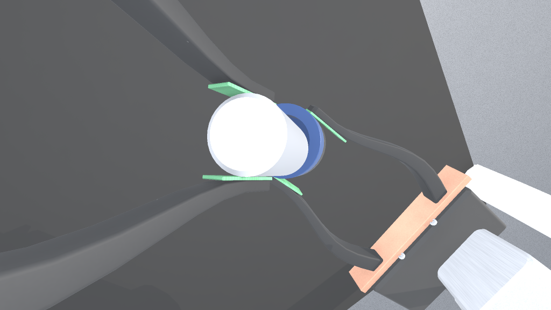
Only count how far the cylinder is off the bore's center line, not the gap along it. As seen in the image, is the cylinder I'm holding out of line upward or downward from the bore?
downward
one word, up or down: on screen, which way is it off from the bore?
down
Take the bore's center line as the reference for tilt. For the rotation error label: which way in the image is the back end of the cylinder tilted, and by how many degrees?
Right, 2.4°
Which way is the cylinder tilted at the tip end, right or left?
Left
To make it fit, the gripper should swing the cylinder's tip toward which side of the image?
Right
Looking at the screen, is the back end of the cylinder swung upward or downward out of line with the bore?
upward
